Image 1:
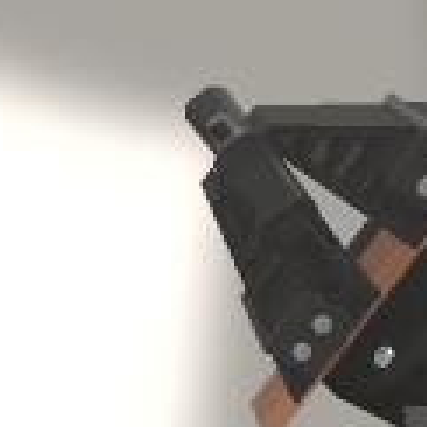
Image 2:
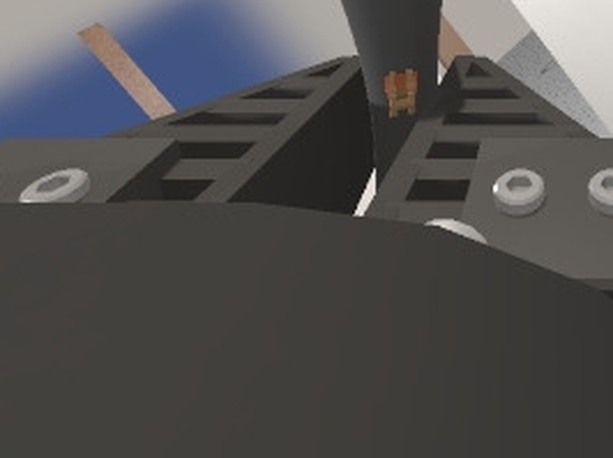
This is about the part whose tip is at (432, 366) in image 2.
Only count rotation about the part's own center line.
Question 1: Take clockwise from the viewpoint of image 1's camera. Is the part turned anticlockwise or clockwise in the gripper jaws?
clockwise
